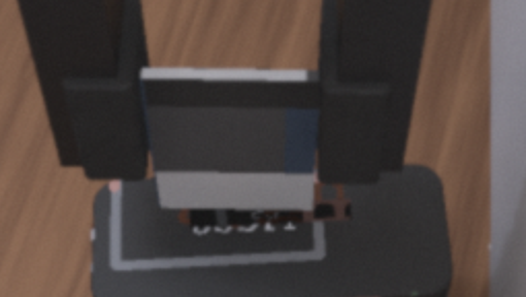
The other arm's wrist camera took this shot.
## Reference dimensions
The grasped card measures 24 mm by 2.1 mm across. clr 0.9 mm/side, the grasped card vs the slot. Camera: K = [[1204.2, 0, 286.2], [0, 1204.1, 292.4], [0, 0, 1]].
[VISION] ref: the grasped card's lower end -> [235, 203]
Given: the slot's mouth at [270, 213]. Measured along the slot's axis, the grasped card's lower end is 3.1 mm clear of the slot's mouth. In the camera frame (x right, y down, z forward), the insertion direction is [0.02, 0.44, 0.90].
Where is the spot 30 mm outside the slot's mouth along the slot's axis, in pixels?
[262, 103]
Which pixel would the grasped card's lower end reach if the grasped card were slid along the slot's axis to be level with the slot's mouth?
[236, 213]
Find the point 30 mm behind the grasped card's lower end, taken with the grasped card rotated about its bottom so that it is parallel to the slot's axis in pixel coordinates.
[222, 90]
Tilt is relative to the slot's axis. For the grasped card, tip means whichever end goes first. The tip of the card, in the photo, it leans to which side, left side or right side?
left
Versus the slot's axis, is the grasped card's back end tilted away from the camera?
yes
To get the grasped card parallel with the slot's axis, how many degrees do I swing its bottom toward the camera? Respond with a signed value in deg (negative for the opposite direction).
-2
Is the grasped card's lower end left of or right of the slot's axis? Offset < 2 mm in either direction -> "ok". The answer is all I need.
left
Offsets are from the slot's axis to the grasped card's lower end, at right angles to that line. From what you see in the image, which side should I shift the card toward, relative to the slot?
The right
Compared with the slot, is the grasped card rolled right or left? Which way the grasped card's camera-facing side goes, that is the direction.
left
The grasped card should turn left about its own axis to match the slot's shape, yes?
no
